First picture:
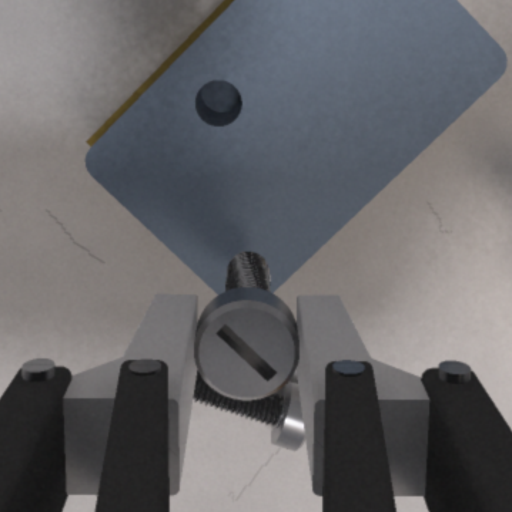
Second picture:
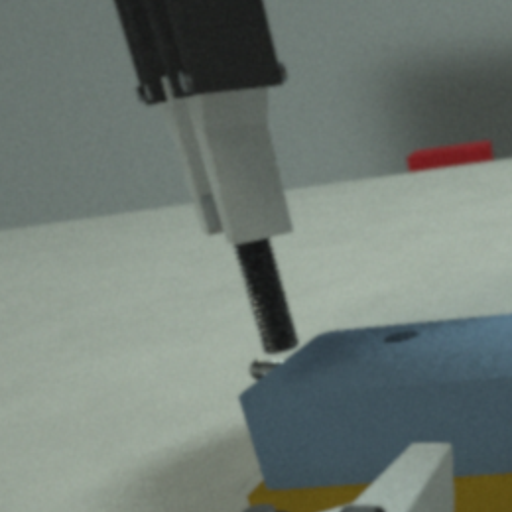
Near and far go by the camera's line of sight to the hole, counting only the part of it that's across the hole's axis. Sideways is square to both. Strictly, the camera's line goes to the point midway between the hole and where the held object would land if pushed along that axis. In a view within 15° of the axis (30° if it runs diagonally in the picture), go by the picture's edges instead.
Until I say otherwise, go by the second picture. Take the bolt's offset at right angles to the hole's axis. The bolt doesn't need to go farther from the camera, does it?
Yes, it does.

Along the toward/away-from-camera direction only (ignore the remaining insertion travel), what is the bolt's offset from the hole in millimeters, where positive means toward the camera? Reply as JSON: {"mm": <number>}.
{"mm": 17.8}

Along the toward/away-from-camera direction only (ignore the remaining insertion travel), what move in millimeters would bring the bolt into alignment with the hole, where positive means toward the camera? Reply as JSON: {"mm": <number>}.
{"mm": -17.8}

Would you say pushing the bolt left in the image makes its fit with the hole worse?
Yes

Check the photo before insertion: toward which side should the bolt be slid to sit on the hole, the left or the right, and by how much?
The right, 33.9 mm
